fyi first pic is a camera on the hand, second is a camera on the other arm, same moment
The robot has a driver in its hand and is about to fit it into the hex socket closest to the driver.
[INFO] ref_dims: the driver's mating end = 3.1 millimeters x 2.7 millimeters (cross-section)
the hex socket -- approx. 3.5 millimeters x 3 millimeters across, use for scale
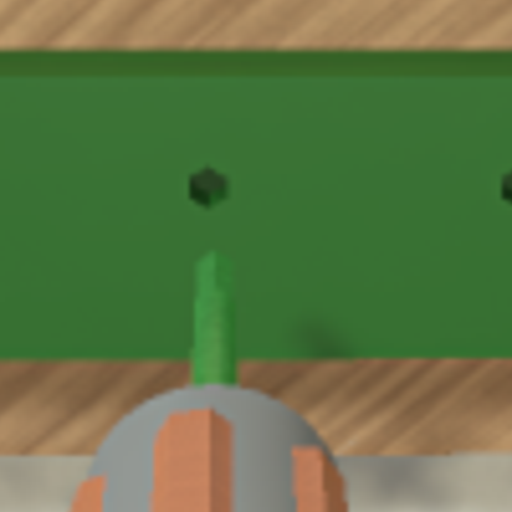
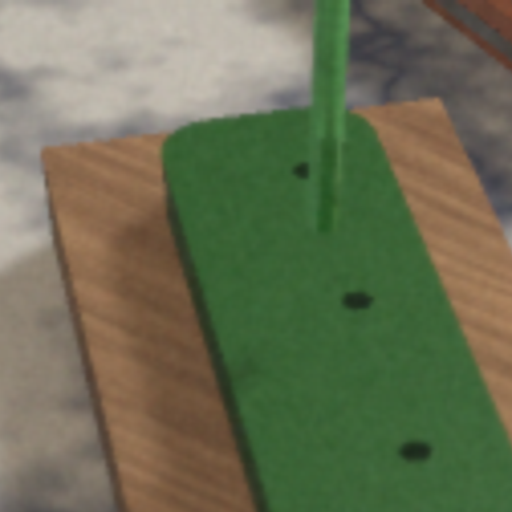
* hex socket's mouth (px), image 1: (207, 187)
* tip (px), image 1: (215, 269)
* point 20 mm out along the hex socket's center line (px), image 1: (199, 276)
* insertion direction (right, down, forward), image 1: [-0.01, -0.52, 0.85]
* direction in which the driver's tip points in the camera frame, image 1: [-0.04, -0.46, 0.88]
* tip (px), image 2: (321, 226)
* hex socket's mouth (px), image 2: (357, 300)
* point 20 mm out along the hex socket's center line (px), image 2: (353, 111)
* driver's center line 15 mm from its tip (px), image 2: (328, 78)
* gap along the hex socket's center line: 9.1 mm
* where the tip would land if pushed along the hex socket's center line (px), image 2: (324, 309)
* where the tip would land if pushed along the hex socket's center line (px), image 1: (218, 229)
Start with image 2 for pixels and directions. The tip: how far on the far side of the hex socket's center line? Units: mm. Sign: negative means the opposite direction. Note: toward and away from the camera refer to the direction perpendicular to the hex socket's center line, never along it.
-1.4
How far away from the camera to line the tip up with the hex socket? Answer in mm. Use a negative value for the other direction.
+1.4
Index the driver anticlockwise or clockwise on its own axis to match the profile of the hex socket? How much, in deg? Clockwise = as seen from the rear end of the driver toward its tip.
Hard to tell from this view: somewhere between 17.0° clockwise and 13.0° anticlockwise. A closer look or another angle would help.
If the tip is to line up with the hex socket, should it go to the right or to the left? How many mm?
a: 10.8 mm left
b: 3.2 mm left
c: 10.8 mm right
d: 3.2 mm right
d
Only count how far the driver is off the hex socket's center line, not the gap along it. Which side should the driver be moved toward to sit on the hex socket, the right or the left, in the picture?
right
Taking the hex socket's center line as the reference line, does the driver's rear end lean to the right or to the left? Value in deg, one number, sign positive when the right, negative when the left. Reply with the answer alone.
+3.9
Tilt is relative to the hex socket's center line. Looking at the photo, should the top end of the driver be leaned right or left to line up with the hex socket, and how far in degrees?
Left, 3.9°
